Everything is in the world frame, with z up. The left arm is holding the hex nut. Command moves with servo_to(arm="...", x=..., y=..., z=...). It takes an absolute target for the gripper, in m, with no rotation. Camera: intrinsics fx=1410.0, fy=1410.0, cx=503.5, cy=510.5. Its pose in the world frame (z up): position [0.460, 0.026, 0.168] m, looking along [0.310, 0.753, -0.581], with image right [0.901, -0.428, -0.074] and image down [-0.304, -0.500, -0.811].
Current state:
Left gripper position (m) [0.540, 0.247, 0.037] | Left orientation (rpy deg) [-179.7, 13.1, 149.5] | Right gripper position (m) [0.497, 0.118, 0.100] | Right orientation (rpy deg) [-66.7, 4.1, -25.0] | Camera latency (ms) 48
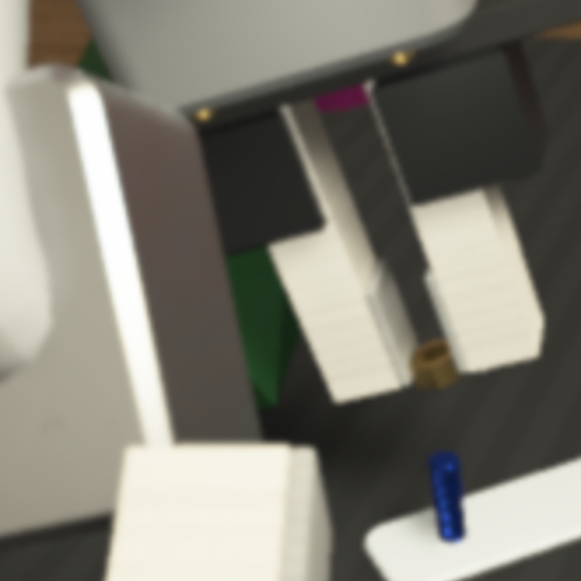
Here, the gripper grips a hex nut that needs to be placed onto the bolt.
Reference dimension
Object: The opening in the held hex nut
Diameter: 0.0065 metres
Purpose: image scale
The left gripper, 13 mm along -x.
servo_to(arm="left", x=0.527, y=0.247, z=0.037)

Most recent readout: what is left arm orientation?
[-179.7, 13.1, 149.5]
